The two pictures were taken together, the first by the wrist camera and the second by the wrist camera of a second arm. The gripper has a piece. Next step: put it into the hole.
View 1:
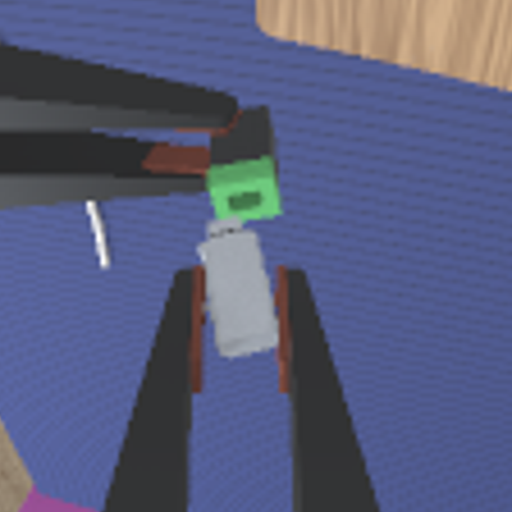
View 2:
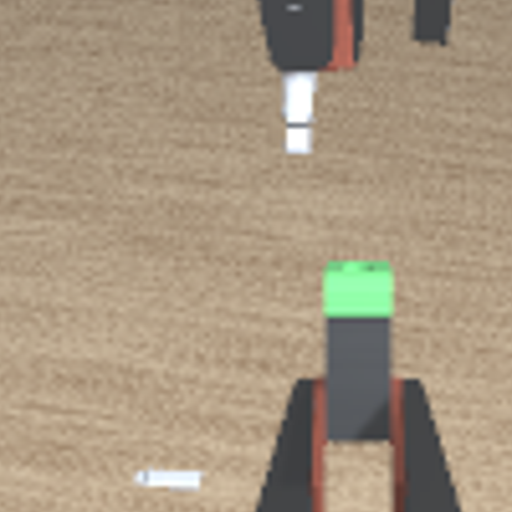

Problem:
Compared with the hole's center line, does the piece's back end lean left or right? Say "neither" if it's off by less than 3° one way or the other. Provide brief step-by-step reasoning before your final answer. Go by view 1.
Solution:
Tip at (224,225)
20 mm back along its center line: (241,306)
If it were straight, that would be at (225,308)
The difference has a component of 16.3 px right
At about 6.52 px/mm, that's 16.3 / 6.52 = 2.5 mm
Its back end leans asin(2.5 / 20) = 7° that way, so its tip points left
So: Right
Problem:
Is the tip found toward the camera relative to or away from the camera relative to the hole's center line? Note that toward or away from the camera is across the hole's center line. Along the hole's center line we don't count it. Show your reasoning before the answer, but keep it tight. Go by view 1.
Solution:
View 1: tip at (224,225), hole at (245,201)
View 2: tip at (297,153), hole at (358,266)
Let g be the gap along the axis, d the offset away from view 1's camera, and s the offset to the right in view 1
s ≈ -3.7 mm
In view 1 it looks 3.9 mm out along the axis: 0.62 g + 0.78 d + 0.01 s = 3.9
In view 2 it looks 15.6 mm out along the axis: 0.99 g - 0.03 d + 0.15 s = 15.6
Solving: g = 16.1 mm, d = -7.7 mm
So: Toward
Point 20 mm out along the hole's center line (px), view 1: (247,275)
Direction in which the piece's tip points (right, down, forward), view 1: [-0.16, -0.69, 0.71]
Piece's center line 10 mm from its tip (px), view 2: (298,81)
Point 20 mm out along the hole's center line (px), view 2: (358,124)
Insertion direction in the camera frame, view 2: [0.00, 0.96, 0.26]
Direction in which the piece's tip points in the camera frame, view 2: [-0.01, 0.99, 0.14]
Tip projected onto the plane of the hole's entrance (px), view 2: (298,269)
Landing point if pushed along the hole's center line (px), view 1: (224,167)
